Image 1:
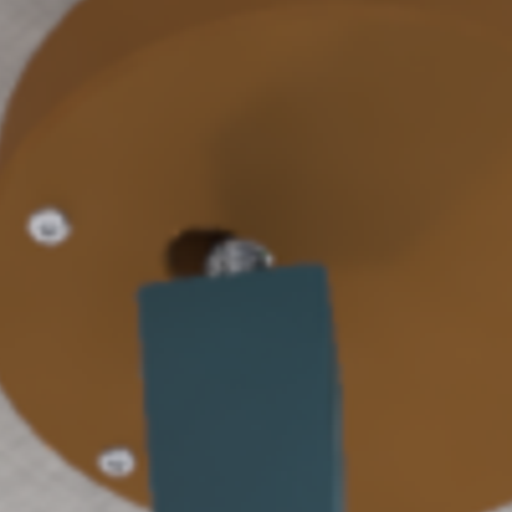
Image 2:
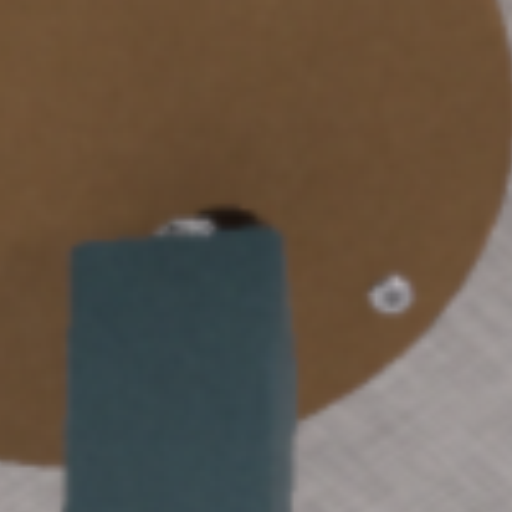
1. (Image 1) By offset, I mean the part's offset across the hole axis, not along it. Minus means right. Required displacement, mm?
3.9 mm
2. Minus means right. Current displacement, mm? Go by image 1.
-3.9 mm
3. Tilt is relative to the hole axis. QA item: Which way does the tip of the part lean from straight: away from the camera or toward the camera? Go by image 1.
The tip leans 2° toward the camera.
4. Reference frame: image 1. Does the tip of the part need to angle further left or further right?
Further right
